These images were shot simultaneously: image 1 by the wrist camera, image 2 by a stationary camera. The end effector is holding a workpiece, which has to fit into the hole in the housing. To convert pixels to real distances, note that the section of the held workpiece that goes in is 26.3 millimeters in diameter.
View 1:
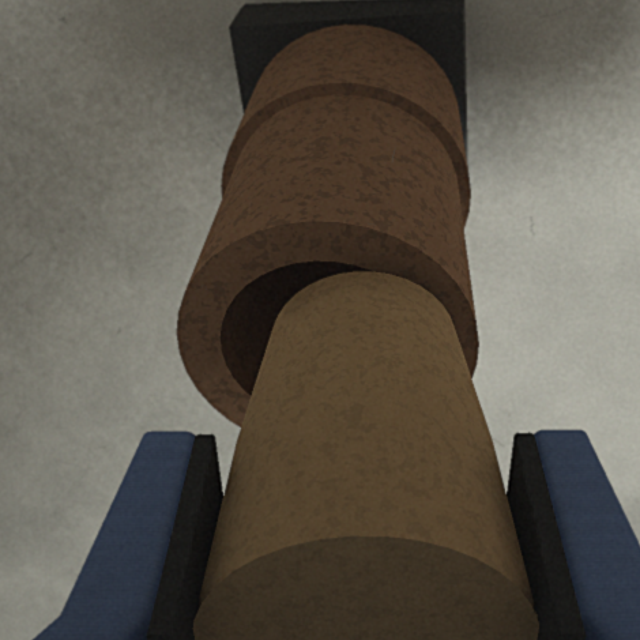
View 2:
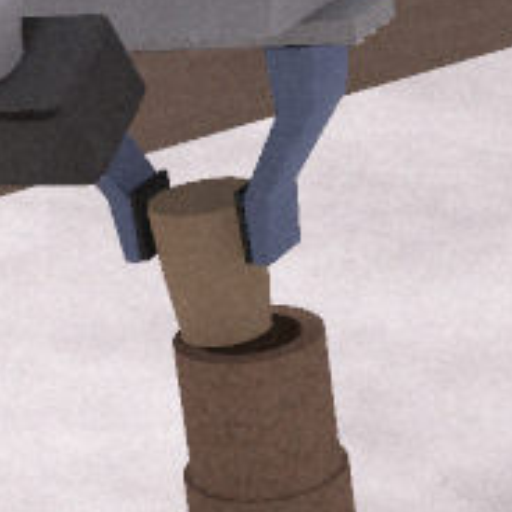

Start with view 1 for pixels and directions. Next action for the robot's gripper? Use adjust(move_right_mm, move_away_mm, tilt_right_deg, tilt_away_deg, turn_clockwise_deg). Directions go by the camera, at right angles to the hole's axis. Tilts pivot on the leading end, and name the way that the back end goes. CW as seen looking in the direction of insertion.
adjust(-4.5, 2.4, -3, 0, 0)
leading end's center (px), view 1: (363, 346)
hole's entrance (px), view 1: (326, 348)
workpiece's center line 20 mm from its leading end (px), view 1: (364, 488)
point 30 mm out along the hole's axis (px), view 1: (297, 581)
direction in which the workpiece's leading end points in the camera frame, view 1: [0.00, -0.47, 0.88]
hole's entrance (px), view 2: (248, 333)
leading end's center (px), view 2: (226, 329)
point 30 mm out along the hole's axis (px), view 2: (233, 219)
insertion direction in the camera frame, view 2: [0.16, 0.94, 0.31]
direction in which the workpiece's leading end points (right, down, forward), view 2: [0.20, 0.94, 0.28]
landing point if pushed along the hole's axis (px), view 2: (227, 335)
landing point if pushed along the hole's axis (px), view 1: (364, 337)
